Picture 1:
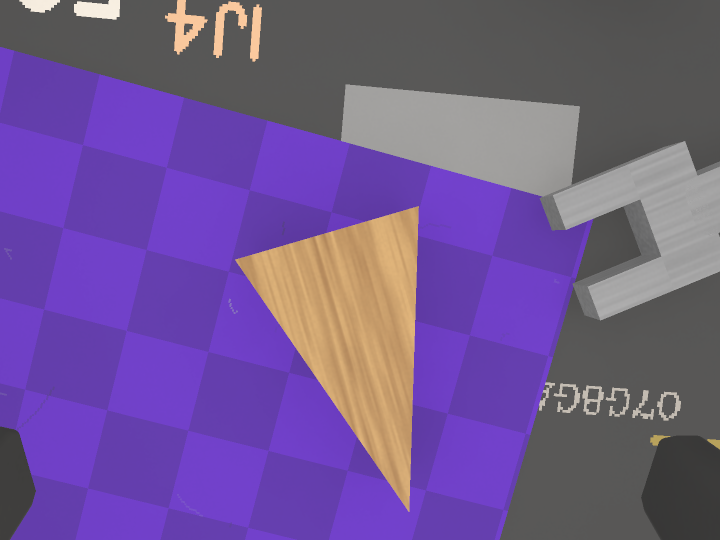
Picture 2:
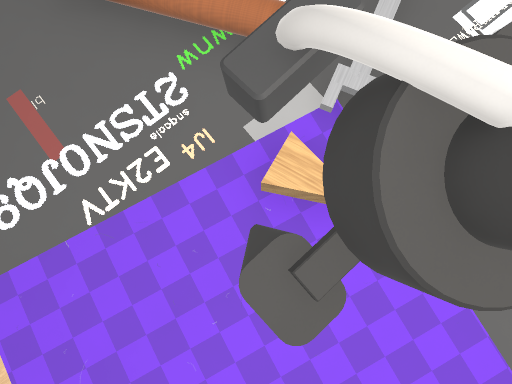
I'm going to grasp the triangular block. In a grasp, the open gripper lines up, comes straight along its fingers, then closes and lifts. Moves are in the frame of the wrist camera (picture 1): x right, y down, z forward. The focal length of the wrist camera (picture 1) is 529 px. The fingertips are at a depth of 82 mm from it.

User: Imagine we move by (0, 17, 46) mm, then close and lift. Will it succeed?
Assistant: Yes.

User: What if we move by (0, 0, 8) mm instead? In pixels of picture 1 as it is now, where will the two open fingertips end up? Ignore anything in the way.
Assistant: (54, 445) and (622, 453)
